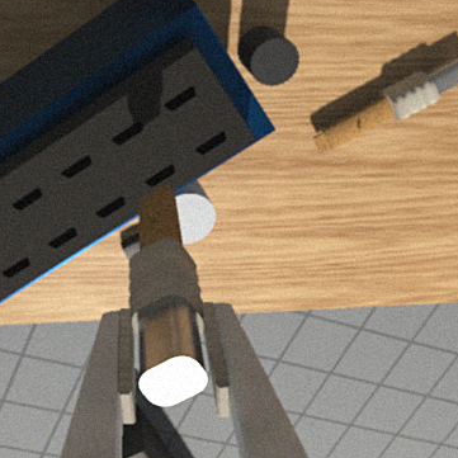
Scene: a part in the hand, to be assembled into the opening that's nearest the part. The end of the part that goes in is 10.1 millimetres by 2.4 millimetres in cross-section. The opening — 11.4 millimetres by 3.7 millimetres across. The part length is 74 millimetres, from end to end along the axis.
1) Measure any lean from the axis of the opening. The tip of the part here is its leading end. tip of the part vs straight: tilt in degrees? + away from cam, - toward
+5°
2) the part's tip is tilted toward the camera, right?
no
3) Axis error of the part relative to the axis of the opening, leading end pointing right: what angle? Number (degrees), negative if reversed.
5
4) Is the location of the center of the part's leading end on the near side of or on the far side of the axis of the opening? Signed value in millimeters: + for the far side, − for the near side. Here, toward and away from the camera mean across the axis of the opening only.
-4.0
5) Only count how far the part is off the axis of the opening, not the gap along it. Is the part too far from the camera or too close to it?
Too close to the camera, by 4.0 mm.
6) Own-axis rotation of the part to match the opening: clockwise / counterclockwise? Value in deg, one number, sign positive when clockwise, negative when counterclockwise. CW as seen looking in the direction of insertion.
-1
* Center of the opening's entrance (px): (161, 176)
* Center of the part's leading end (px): (155, 193)
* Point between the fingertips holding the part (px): (167, 318)
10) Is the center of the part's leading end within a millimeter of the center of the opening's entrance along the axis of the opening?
No
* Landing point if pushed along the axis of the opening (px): (148, 169)
